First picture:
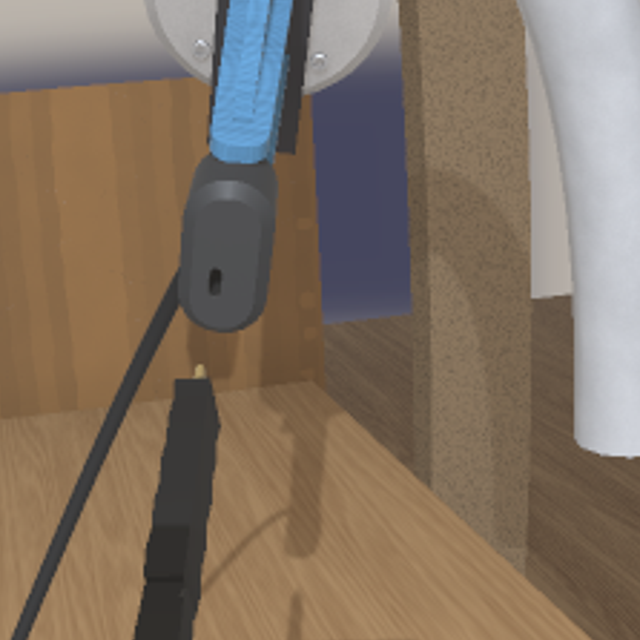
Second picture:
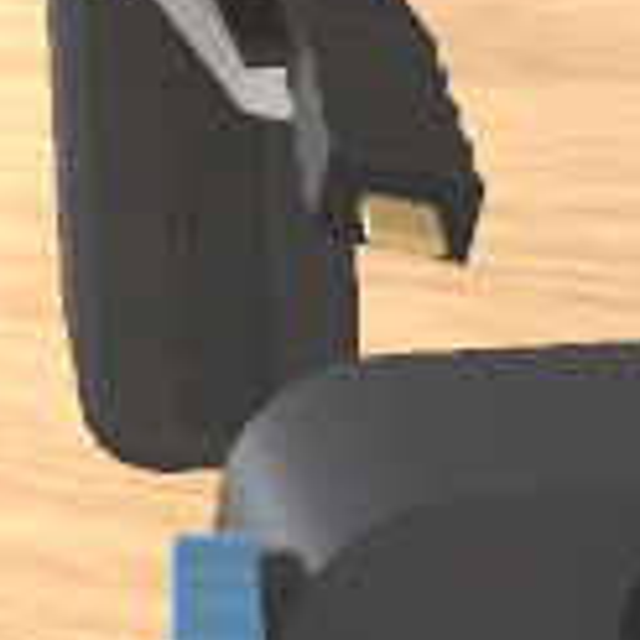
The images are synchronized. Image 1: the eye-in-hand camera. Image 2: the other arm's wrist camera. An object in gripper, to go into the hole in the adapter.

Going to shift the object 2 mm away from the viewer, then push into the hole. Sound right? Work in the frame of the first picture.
No. Tilt the object's back end 7.8 degrees toward the viewer, pivoting on its leading end. Turn it 12.5 degrees clockwise, as seen from its back end. Then make that move, and push it straight in.
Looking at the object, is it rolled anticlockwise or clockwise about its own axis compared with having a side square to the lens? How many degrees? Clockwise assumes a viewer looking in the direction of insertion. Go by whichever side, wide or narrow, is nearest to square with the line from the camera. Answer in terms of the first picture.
Unclear from this view: somewhere between 1.0 degrees anticlockwise and 30.0 degrees anticlockwise. I'd look again from closer, or from another side.
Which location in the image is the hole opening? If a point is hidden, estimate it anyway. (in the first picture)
[214, 282]
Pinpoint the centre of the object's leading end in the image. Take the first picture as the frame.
[201, 375]
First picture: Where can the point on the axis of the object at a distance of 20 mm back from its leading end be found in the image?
[185, 491]
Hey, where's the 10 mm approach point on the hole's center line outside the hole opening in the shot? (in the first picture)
[209, 316]
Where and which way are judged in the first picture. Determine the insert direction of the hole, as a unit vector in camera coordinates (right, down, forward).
[0.07, -0.50, 0.86]
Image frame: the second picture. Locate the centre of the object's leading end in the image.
[406, 243]
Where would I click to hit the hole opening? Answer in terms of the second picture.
[588, 451]
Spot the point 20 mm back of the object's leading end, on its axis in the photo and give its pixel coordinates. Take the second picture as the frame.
[376, 123]
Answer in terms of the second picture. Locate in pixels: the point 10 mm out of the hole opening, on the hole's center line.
[527, 362]
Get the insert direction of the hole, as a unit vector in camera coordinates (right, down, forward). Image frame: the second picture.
[0.14, 0.27, -0.95]
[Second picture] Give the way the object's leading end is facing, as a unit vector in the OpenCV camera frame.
[0.00, 0.27, -0.96]
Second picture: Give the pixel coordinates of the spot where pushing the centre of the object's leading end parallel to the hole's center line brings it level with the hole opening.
[550, 465]
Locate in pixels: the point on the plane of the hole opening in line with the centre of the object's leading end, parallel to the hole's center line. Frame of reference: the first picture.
[219, 274]
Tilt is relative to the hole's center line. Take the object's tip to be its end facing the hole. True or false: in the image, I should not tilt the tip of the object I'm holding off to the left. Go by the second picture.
True
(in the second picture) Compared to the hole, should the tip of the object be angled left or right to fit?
Right.
